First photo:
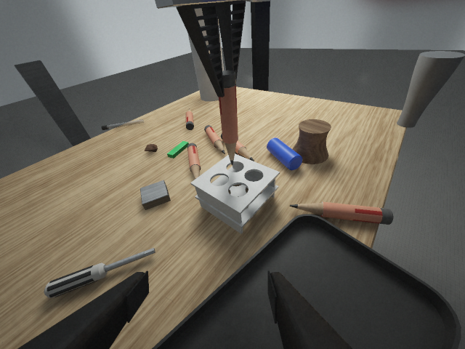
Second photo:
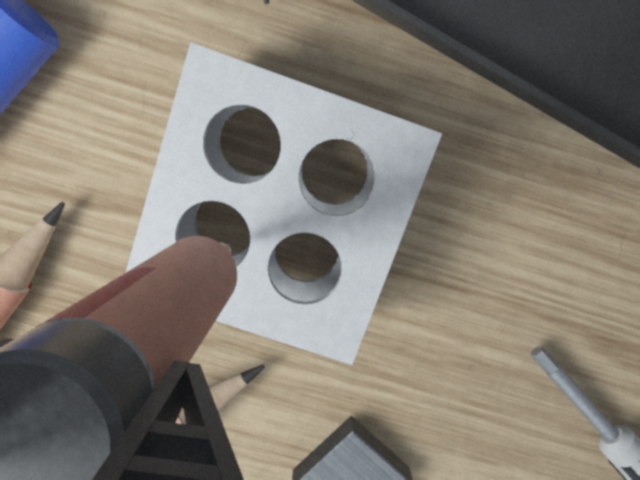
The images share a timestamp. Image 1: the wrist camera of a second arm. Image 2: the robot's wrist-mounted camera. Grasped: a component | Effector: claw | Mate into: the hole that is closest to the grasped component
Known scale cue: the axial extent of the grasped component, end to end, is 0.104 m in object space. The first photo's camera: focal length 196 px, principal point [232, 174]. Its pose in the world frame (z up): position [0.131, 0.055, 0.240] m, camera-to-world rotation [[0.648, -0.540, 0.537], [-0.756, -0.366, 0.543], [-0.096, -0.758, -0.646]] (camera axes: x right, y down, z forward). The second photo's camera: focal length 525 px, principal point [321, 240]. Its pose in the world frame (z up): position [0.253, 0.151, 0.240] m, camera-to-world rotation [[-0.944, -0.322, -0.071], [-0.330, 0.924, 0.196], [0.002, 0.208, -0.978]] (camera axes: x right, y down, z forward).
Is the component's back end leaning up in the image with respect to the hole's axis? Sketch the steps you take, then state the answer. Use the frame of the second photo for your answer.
Leading end at [227, 246]
50 mm back along its center line: [181, 290]
If it were straight, that would be at [182, 302]
The difference has a component of 11.3 px up in the image
At about 4.9 px/mm, that's 11.3 / 4.9 = 2.3 mm
Its back end leans asin(2.3 / 50) = 3° that way, so its leading end points down in the image
So: Yes
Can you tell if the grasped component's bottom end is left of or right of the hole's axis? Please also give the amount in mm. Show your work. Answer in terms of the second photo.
Leading end at [227, 246], hole at [212, 238]
Gap along the axis ≈ 6.7 mm
Pushed straight in, it lands at [231, 241]
Its miss has a component of 18.3 px right
Scale that way ≈ 3.32 px/mm
Offset = 18.3 / 3.32 = 5.5 mm
So: 5.5 mm right
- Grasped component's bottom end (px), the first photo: [232, 165]
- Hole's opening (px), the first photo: [235, 166]
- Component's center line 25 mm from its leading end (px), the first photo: [231, 148]
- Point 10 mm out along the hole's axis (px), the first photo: [234, 160]
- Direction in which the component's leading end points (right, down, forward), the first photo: [0.05, 0.75, 0.66]
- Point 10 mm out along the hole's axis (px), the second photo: [205, 245]
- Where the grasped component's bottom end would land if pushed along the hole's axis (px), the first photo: [232, 169]
